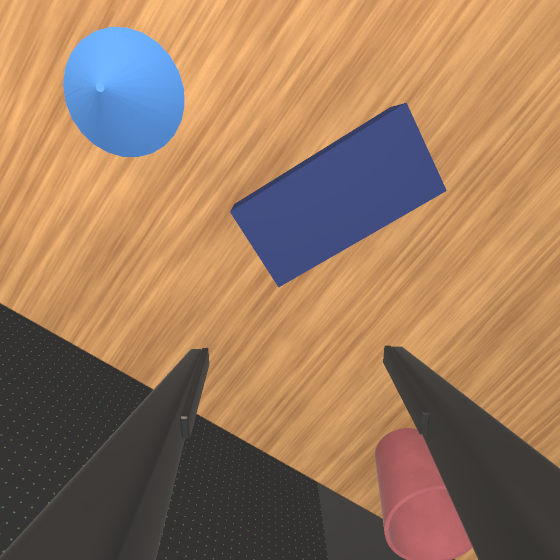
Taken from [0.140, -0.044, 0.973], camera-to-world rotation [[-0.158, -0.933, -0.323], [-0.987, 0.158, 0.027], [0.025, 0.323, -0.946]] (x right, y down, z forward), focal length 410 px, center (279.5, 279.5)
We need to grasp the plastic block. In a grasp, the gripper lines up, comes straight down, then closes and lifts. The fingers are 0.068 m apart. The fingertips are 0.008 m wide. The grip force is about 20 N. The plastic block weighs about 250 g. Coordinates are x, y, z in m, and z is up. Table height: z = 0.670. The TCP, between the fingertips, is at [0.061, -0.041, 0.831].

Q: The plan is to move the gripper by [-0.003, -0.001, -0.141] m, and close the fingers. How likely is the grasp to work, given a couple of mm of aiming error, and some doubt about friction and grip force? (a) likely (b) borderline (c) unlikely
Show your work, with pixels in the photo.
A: Open fingertips: [239, 261] and [333, 261]
Their height above the table: 0.021 m
Way in: clear.
The fingers overlap it by 0.014 m from their tips.
They meet a corner or a slope.
That's too steep for friction to hold.
Answer: c
